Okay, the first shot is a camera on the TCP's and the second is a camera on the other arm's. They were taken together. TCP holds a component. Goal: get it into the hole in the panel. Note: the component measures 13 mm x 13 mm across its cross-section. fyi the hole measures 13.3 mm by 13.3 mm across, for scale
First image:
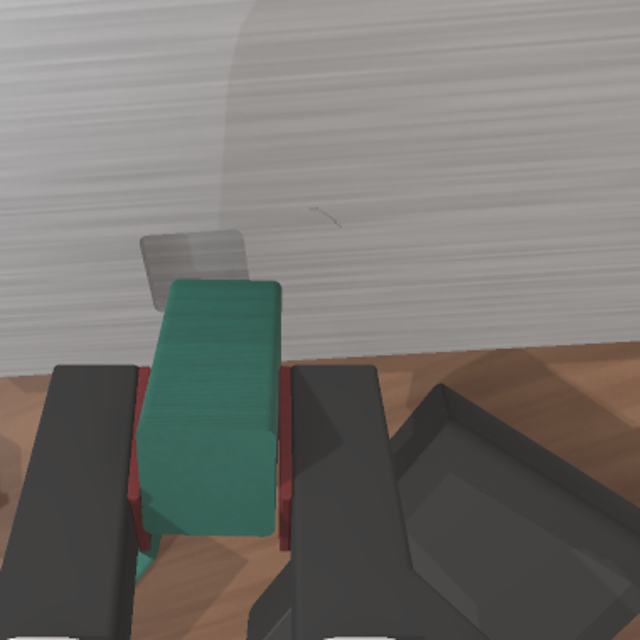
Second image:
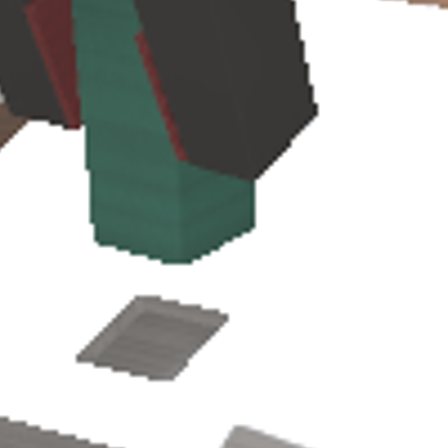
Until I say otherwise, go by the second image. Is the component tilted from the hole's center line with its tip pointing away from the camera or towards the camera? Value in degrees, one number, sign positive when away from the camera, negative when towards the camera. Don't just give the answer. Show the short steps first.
If it were straight, the component would be seen about 57° from end-on
It's seen about 68° from end-on
Its back end leans 68 - 57 = 11° away from the camera, so its tip points towards the camera
Answer: -11
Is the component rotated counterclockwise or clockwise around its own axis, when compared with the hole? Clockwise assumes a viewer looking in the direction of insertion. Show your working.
Across its tip, its midline runs from (128, 222) to (222, 247)
Matched to the hole, that would run from (125, 224) to (225, 245)
So it's rolled about 5° clockwise
Answer: clockwise
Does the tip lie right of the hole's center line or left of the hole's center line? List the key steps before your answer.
Tip at (174, 234), hole at (153, 337)
Gap along the axis ≈ 13.1 mm
Pushed straight in, it lands at (199, 333)
Its miss has a component of 45.4 px right
Scale that way ≈ 9.17 px/mm
Offset = 45.4 / 9.17 = 5.0 mm
Answer: right
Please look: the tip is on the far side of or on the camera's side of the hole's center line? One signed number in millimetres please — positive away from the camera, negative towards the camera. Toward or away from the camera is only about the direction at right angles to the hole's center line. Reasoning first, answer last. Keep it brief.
The second image: tip at (174, 234), hole at (153, 337)
The first image: tip at (227, 328), hole at (197, 272)
Let g be the gap along the axis, d the offset away from the second image's camera, and s the offset to the right in the second image
s ≈ 5.0 mm
In the second image it looks 9.9 mm out along the axis: 0.82 g + 0.57 d - 0.01 s = 9.9
In the first image it looks 6.2 mm out along the axis: 0.66 g - 0.44 d - 0.61 s = 6.2
Solving: g = 13.1 mm, d = -1.4 mm
Answer: -1.4
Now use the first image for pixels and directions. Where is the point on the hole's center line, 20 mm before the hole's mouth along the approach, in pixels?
(187, 384)
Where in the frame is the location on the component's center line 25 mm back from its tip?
(211, 454)
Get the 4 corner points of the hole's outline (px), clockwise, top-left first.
(137, 236), (242, 229), (253, 307), (155, 313)
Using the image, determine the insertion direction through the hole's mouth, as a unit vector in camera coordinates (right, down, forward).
[0.01, -0.72, 0.69]
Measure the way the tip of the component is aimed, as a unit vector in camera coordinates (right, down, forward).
[0.03, -0.54, 0.84]
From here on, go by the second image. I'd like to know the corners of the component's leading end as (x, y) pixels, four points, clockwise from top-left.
(87, 242), (168, 202), (261, 227), (181, 269)
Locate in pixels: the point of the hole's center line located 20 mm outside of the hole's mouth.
(113, 185)
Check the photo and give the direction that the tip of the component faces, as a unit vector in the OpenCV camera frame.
[0.06, 0.88, 0.47]
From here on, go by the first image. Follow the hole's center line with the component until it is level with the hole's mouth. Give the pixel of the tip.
(230, 257)
